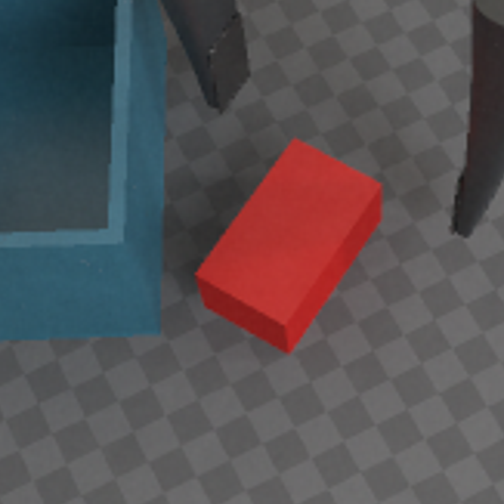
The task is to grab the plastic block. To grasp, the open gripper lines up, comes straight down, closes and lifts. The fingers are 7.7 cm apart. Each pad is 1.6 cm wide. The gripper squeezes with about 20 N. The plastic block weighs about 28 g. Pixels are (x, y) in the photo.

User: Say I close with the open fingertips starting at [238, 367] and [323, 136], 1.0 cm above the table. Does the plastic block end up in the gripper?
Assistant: Yes
